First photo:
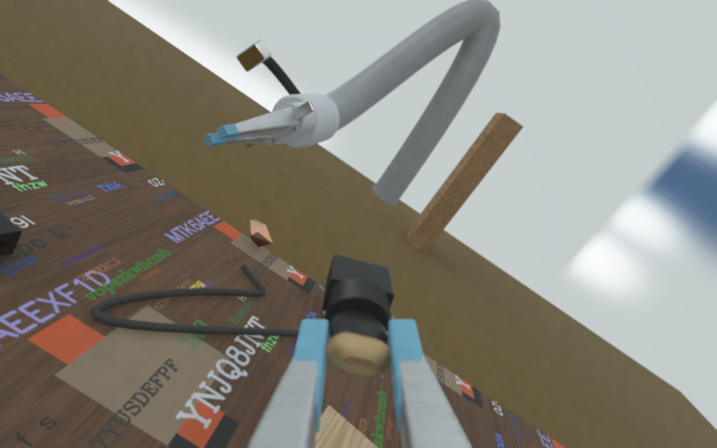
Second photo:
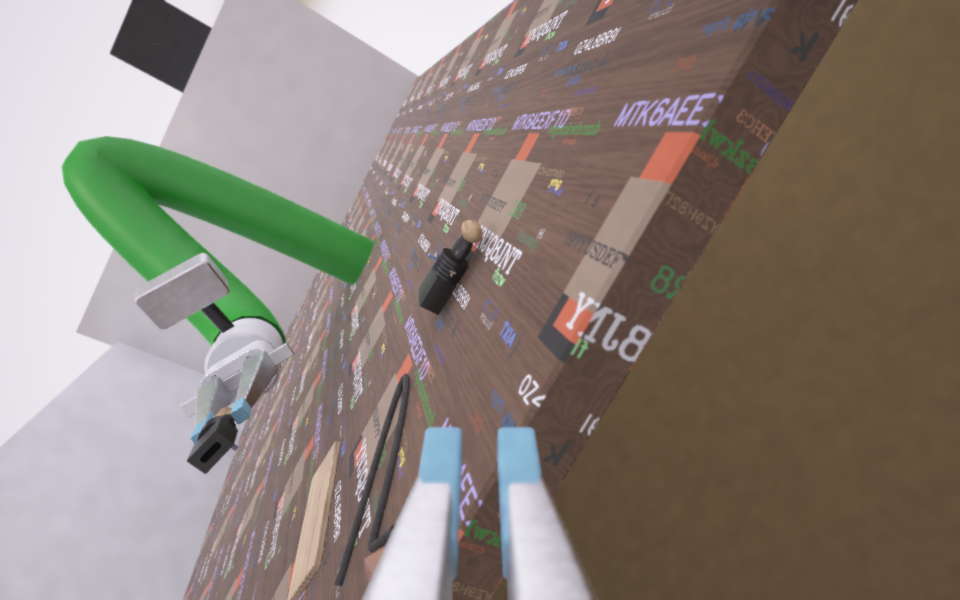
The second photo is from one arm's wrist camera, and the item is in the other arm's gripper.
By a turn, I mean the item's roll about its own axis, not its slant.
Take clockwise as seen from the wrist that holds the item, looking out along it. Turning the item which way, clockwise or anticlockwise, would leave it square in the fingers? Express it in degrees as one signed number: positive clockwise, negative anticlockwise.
-16
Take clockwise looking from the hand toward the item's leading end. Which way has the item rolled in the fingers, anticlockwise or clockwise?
Clockwise
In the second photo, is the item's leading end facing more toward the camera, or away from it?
Toward
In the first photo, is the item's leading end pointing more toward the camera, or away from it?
Away
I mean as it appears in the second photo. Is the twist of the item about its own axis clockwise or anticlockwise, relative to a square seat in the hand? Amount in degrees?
Anticlockwise, 16°
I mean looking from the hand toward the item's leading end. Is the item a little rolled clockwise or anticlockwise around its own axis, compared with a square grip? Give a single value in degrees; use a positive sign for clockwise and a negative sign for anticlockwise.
+16
